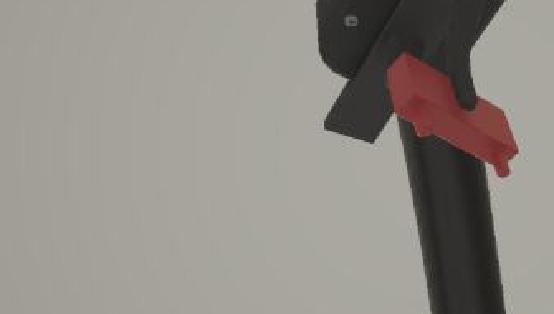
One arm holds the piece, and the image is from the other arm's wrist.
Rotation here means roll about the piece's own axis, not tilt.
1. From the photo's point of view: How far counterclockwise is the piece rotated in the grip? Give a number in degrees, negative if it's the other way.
-11
